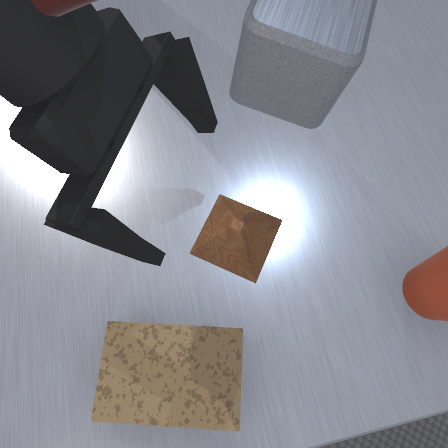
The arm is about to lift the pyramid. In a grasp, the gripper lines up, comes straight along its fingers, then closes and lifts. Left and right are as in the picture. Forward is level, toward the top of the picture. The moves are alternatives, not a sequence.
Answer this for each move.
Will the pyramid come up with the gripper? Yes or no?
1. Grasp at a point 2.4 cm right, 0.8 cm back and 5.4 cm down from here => No
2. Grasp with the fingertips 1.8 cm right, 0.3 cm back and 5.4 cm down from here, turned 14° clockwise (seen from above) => No
